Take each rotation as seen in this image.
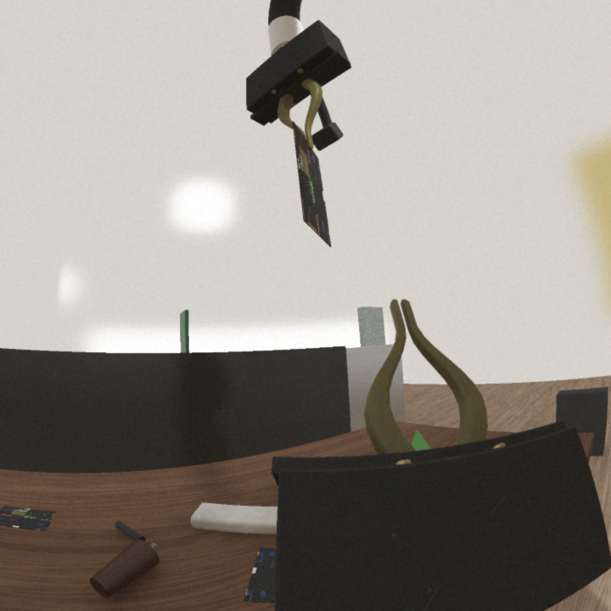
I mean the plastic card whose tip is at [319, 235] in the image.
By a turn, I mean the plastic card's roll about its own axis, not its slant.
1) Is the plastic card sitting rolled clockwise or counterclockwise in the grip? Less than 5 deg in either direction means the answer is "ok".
Clockwise
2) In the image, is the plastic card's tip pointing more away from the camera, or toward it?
Toward
